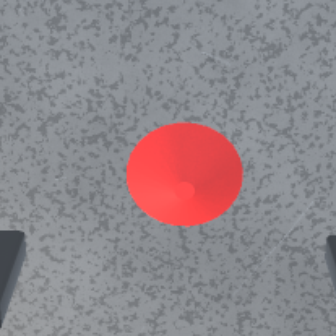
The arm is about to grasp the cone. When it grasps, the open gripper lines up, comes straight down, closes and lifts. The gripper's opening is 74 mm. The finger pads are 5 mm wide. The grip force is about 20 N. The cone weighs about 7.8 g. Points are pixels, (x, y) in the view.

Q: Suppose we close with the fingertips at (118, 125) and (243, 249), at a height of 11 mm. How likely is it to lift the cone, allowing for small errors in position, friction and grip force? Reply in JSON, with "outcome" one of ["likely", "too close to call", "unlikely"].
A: {"outcome": "unlikely"}
